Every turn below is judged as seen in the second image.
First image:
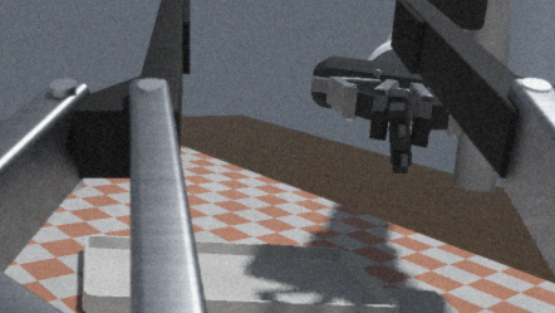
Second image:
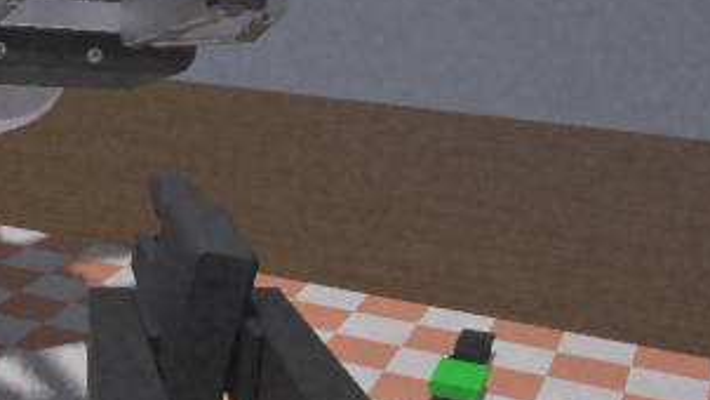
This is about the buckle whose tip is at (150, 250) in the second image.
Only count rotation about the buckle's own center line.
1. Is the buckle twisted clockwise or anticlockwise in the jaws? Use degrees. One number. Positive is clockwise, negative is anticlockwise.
9.7
